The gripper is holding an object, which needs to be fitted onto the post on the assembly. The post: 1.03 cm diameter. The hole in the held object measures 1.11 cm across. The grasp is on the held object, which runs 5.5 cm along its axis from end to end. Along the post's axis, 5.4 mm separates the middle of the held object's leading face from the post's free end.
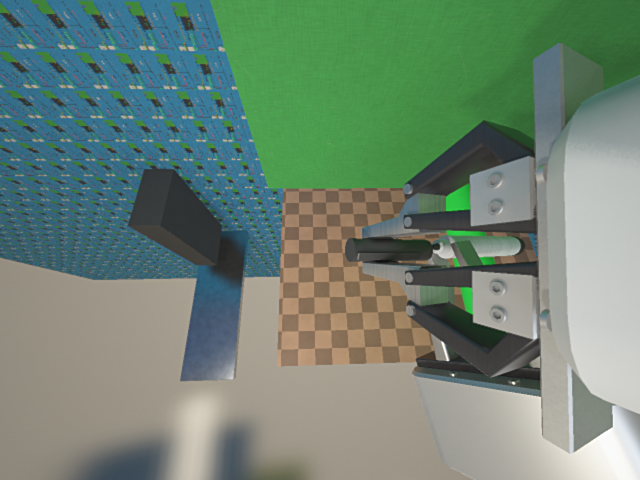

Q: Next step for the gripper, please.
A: Swing the object's back end 7 degrees toward the camera, pivoting on its leading end. Shift the object 2.2 mm up in the image and 0.8 mm toward the camera. Then push it straight on.
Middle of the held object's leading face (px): [425, 250]
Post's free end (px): [431, 246]
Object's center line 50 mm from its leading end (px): [358, 250]
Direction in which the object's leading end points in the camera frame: [0.95, 0.00, 0.31]
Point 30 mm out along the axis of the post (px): [398, 247]
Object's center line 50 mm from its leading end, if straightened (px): [363, 251]
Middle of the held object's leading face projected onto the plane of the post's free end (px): [430, 250]
